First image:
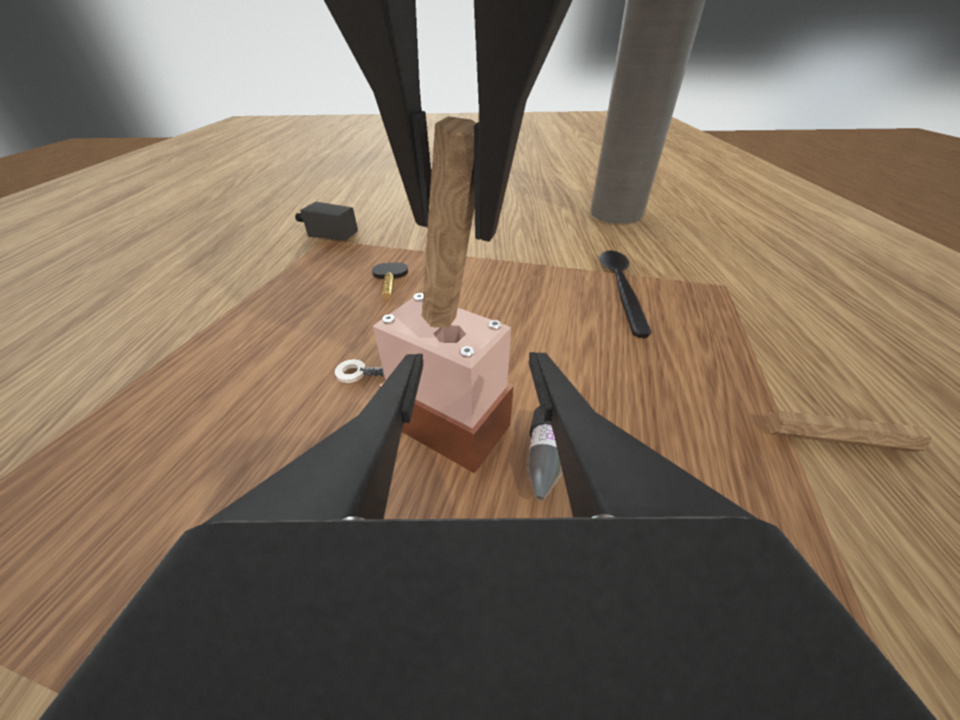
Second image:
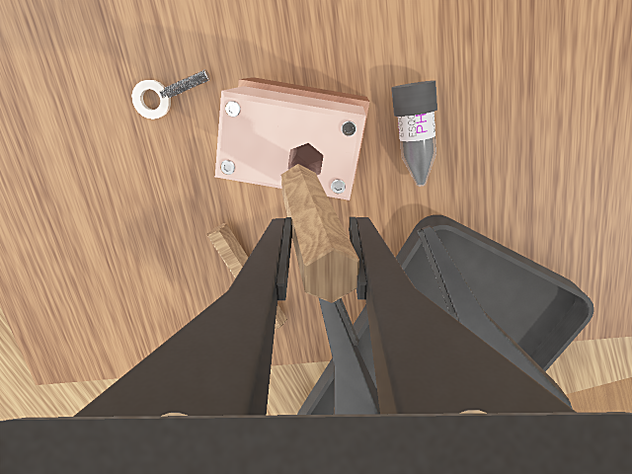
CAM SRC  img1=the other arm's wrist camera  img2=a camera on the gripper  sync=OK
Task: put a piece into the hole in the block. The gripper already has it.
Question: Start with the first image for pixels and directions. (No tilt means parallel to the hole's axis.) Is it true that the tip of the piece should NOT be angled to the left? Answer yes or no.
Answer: yes
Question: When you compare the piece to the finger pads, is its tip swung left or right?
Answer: Left
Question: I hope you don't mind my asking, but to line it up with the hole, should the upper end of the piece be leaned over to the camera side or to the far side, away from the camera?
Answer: Far side
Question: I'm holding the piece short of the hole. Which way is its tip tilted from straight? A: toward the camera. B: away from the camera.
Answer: B
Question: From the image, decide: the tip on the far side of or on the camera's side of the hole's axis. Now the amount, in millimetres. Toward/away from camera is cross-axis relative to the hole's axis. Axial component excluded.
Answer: Camera's side, 3.8 mm
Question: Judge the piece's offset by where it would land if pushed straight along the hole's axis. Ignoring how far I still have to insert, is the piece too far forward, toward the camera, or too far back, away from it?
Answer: It's too far forward.
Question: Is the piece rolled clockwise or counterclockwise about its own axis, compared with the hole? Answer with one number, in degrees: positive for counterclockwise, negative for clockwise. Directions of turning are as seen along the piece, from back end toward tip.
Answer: 10
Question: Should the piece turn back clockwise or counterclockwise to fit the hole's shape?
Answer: clockwise
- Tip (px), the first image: (438, 317)
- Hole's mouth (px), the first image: (449, 333)
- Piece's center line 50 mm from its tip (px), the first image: (452, 200)
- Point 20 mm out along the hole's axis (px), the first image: (447, 294)
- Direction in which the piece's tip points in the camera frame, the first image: [-0.15, 0.63, 0.76]
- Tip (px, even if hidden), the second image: (298, 182)
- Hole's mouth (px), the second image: (305, 161)
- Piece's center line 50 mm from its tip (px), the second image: (318, 238)
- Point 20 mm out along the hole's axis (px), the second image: (300, 173)
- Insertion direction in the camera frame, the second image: [0.07, -0.36, 0.93]
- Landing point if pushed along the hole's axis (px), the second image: (301, 175)
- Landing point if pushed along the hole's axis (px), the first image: (440, 339)
